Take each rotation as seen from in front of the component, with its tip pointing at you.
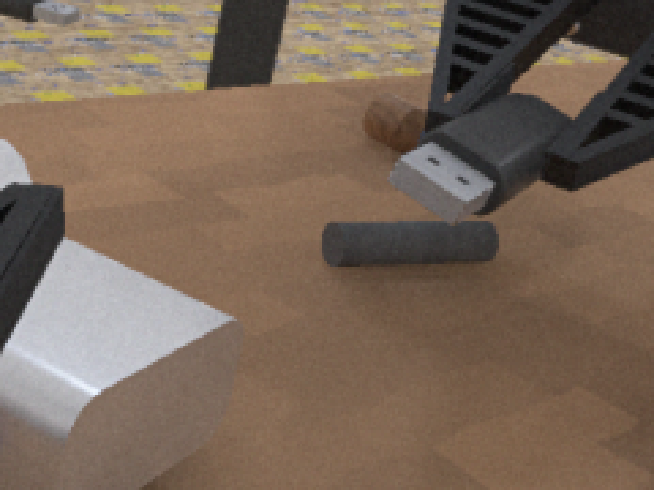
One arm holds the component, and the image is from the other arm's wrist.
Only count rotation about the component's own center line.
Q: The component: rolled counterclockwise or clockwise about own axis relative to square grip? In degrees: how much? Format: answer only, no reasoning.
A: Clockwise, 13°
